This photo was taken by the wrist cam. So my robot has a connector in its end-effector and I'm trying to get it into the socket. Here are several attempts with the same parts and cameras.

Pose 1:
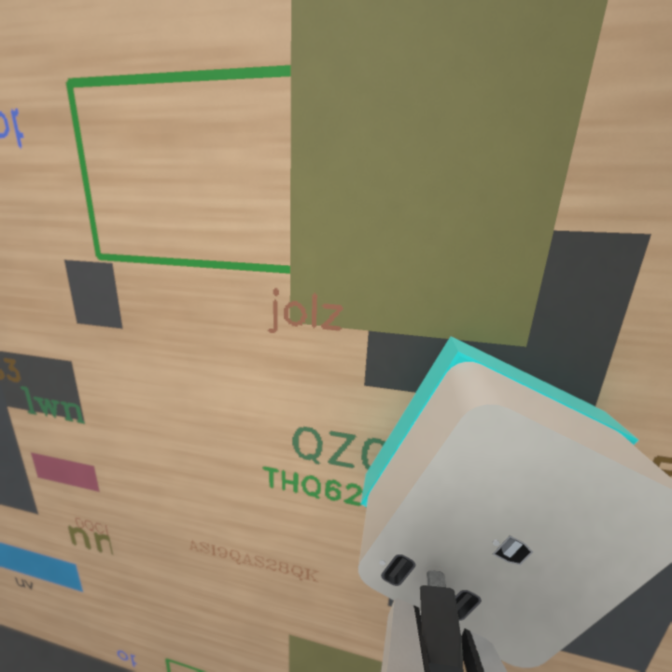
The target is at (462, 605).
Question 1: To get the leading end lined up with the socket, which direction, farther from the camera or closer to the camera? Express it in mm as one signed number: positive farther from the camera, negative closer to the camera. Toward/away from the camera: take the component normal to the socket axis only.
9.9

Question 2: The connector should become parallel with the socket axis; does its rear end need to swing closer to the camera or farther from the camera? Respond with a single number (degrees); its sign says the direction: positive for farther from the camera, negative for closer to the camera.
0

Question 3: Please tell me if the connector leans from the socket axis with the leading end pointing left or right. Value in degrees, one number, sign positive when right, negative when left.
0
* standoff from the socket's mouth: 1.2 mm

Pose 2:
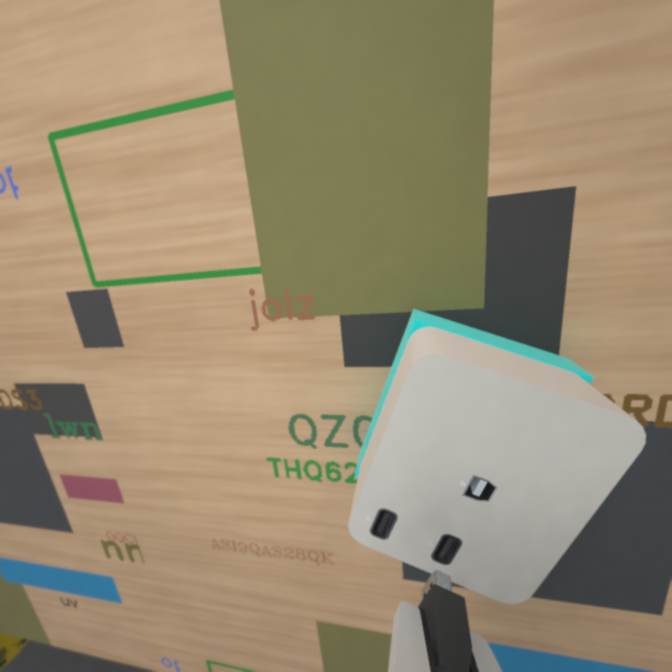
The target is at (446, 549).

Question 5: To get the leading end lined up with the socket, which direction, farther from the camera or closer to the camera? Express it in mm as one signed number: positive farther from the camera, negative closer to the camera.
-0.5

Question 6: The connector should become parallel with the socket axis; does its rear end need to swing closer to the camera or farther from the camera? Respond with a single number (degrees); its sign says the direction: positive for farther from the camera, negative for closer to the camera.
-2

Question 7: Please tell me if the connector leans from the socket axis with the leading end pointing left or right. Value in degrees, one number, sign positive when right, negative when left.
1
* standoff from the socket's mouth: 12.1 mm
